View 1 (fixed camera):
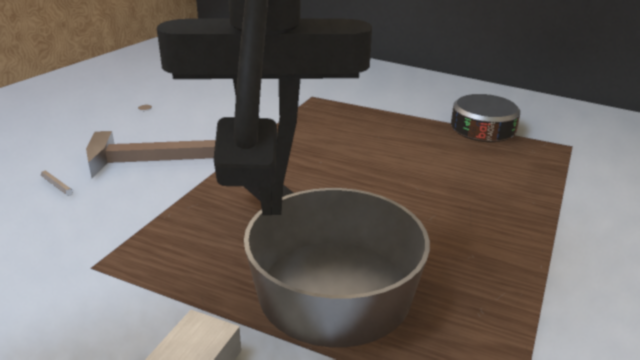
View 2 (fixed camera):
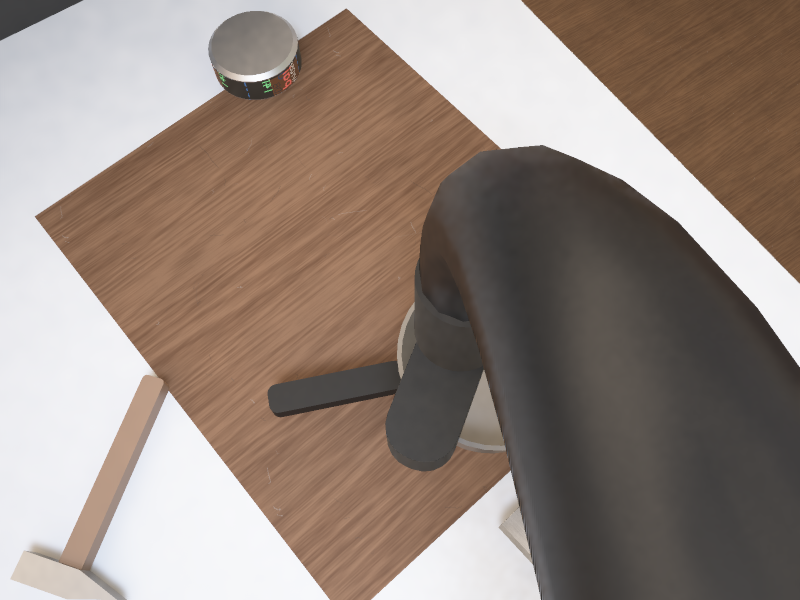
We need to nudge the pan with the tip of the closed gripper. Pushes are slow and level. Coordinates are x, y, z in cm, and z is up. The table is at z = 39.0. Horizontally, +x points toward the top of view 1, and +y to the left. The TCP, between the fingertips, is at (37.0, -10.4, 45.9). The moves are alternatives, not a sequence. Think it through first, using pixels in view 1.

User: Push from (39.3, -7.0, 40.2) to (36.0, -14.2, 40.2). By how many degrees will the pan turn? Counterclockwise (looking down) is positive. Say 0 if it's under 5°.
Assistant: Center of mass: (331, 267)
Path: (237, 247) to (318, 272)
Looking along the push, its line passes 0.2 cm right of the center of mass.
That leaves almost no lever to turn it.
Answer: 0

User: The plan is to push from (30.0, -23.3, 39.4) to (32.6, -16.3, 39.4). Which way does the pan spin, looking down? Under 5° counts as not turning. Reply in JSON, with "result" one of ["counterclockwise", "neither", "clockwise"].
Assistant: Center of mass: (331, 267)
Path: (437, 332) to (344, 307)
Looking along the push, its line passes 2.5 cm left of the center of mass.
Pushing on the left turns it clockwise.
Answer: {"result": "clockwise"}
